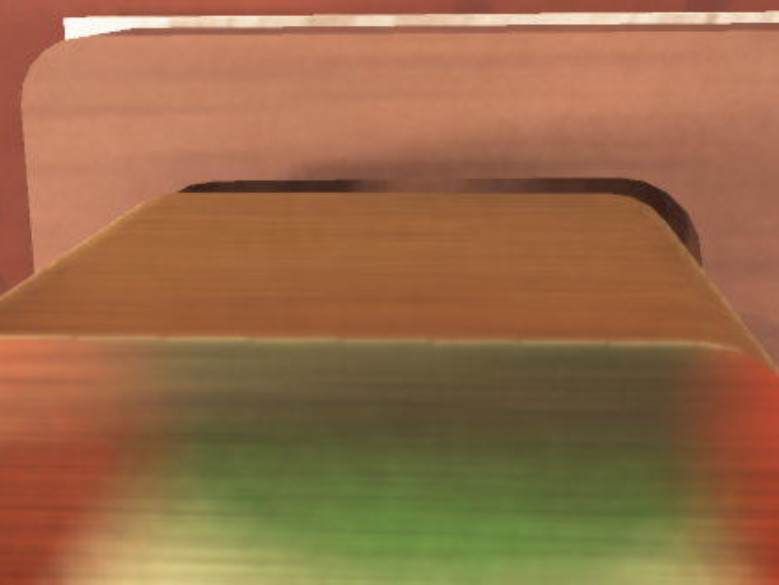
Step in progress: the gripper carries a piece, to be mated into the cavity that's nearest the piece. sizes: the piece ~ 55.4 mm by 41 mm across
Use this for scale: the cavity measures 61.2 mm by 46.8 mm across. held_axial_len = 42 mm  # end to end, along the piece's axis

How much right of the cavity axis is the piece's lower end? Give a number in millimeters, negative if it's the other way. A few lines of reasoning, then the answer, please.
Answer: Leading end at (394, 391), cavity at (419, 387)
Gap along the axis ≈ 9.2 mm
Pushed straight in, it lands at (396, 358)
Its miss has a component of 23.8 px left
Scale that way ≈ 9.11 px/mm
Offset = 23.8 / 9.11 = 2.6 mm
Answer: -2.6
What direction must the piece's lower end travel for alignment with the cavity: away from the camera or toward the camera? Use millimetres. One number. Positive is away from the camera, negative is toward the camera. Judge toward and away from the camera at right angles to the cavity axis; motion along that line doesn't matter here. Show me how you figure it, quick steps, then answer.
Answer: Leading end at (394, 391), cavity at (419, 387)
Gap along the axis ≈ 9.2 mm
Pushed straight in, it lands at (396, 358)
Its miss has a component of 28.3 px toward the camera
Scale that way ≈ 8.63 px/mm
Offset = 28.3 / 8.63 = 3.3 mm
Answer: 3.3
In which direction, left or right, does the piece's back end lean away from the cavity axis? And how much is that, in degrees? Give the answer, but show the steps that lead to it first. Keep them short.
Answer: Leading end at (394, 391)
30 mm back along its center line: (360, 554)
If it were straight, that would be at (384, 554)
The difference has a component of 23.7 px left
At about 13.83 px/mm, that's 23.7 / 13.83 = 1.7 mm
Its back end leans asin(1.7 / 30) = 3° that way, so its leading end points right
Answer: 3 degrees left
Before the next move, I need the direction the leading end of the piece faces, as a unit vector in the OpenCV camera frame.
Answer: [0.05, -0.19, 0.98]
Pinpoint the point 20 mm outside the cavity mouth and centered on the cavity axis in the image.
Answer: (419, 472)
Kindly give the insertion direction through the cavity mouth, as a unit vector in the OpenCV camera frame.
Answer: [-0.01, -0.18, 0.98]
